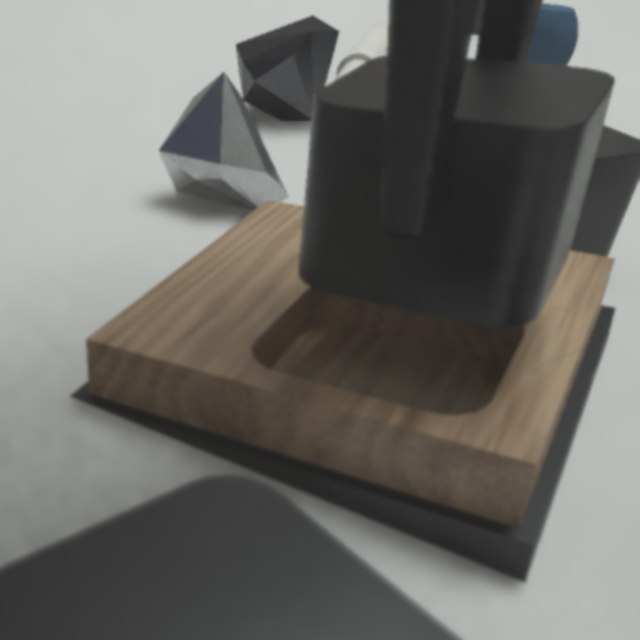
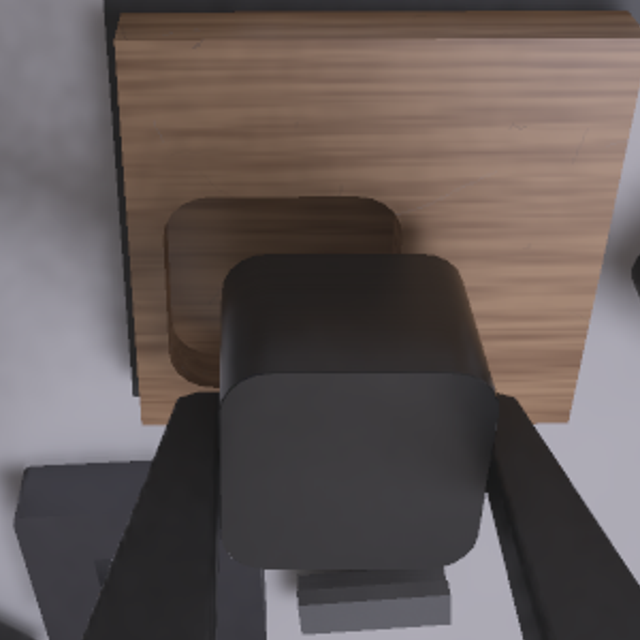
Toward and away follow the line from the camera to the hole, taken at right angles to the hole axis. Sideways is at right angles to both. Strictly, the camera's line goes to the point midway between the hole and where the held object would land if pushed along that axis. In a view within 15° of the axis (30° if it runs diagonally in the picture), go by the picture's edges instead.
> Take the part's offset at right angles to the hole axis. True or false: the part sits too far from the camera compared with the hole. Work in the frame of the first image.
True
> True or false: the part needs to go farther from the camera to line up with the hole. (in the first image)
False
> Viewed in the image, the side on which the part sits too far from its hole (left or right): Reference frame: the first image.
Right
